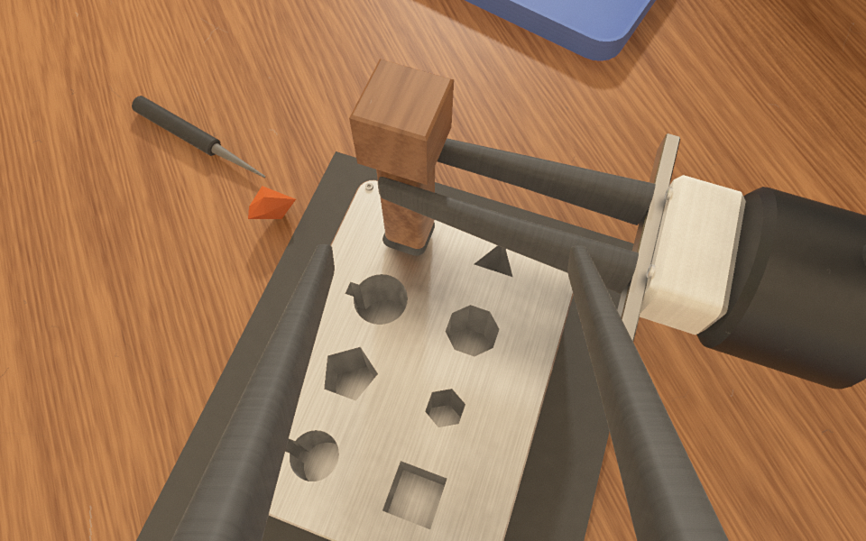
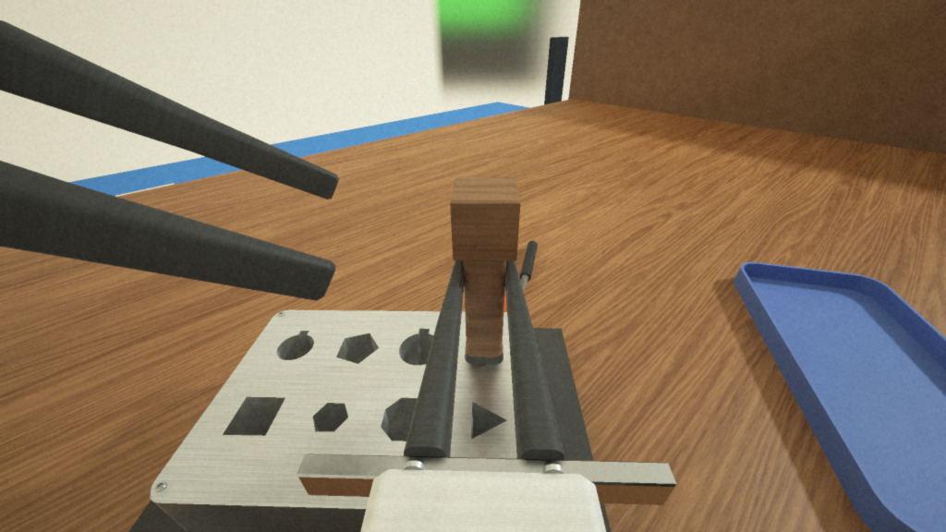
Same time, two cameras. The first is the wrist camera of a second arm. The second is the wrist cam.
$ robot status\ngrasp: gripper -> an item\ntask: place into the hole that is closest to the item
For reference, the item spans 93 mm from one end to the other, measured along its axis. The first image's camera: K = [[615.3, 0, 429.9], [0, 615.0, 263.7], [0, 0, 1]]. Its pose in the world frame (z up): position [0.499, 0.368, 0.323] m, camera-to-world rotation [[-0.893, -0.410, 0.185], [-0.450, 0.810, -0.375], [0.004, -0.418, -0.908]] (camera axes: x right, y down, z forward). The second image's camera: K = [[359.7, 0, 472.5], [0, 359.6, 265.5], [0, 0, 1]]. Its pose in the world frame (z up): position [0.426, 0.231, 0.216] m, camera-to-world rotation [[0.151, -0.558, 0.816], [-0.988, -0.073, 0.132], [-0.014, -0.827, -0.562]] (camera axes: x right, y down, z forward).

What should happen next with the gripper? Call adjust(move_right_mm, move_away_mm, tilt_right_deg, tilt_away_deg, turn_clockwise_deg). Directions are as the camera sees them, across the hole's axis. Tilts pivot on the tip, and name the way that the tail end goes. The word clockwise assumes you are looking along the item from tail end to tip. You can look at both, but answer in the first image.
adjust(-0.6, 0.2, 0, 0, 0)
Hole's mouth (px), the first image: (408, 232)
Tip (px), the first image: (409, 227)
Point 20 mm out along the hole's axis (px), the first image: (407, 211)
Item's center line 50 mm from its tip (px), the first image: (406, 167)
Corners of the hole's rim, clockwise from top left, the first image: (396, 207), (437, 220), (422, 258), (379, 244)
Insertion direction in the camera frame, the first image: [0.00, 0.42, 0.91]
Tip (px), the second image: (484, 343)
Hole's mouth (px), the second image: (484, 349)
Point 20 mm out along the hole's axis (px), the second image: (484, 323)
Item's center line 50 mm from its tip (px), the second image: (484, 271)
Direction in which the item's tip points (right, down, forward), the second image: [0.01, 0.83, 0.56]
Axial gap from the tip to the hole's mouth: 5.5 mm
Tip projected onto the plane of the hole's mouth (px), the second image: (484, 350)
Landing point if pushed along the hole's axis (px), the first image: (410, 232)
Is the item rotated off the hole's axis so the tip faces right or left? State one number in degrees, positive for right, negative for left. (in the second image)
0
